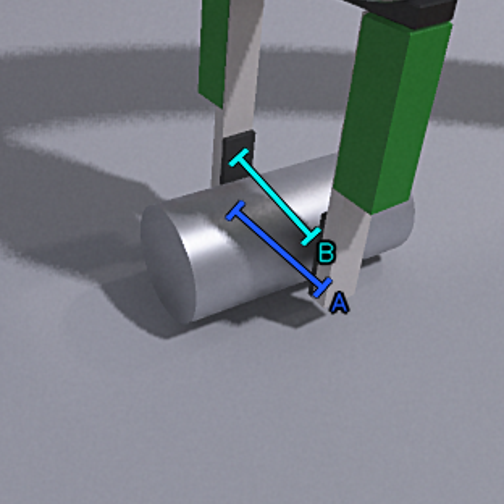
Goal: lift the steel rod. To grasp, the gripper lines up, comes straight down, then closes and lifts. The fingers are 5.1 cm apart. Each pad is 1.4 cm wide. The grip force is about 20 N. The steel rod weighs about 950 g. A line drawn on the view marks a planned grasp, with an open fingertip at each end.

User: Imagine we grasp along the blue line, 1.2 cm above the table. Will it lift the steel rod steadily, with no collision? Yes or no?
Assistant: Yes
